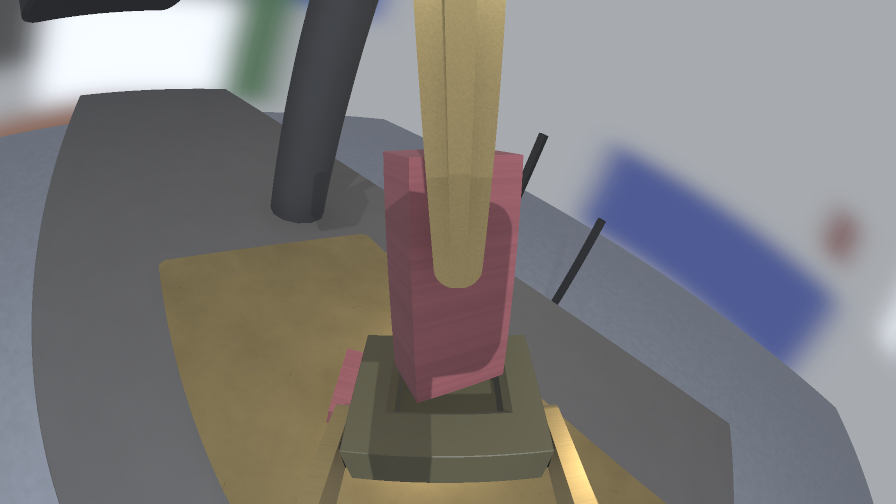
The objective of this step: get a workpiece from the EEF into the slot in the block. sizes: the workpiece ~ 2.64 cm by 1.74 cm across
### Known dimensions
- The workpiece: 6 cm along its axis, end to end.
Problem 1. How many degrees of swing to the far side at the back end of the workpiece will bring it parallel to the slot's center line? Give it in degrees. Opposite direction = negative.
-7
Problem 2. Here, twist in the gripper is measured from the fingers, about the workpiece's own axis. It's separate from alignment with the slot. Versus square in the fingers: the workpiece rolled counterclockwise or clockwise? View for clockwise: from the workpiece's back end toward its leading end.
counterclockwise
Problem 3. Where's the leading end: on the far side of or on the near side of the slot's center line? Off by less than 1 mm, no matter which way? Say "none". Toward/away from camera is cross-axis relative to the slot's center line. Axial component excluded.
far side
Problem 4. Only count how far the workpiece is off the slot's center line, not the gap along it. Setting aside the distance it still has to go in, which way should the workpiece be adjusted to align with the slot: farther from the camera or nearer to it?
Nearer
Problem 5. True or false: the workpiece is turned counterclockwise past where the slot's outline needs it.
True
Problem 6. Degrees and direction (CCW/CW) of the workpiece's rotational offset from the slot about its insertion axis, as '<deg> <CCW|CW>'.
26 CCW
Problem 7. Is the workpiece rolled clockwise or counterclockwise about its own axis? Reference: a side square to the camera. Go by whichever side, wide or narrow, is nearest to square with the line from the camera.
counterclockwise
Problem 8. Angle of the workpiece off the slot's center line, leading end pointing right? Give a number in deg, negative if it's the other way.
-1
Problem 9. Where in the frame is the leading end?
[448, 370]
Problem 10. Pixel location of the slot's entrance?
[448, 380]
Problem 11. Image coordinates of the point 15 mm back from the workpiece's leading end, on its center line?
[449, 328]
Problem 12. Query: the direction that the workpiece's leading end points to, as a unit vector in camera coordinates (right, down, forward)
[-0.01, 0.93, 0.36]
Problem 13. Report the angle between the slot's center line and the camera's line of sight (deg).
41
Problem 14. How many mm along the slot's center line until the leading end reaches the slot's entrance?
1.8 mm
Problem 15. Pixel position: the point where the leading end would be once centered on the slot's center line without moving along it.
[448, 376]
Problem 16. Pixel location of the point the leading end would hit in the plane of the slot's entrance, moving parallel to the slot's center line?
[448, 374]
